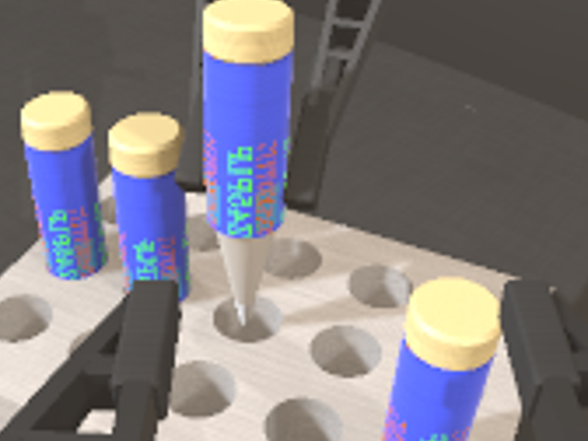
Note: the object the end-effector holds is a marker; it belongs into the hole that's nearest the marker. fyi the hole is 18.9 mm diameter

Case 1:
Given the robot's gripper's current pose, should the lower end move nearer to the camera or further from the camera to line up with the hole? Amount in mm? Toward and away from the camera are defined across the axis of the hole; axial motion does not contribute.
Further, 4.2 mm
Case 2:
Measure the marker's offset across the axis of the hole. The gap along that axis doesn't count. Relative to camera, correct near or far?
Far
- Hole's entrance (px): (248, 317)
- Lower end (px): (244, 322)
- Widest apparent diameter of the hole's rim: 70 px
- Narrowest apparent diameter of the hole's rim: 48 px
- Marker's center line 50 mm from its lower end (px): (246, 161)
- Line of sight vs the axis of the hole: 46°
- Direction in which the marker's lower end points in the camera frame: [-0.05, 0.76, 0.65]
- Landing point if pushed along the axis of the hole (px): (244, 328)
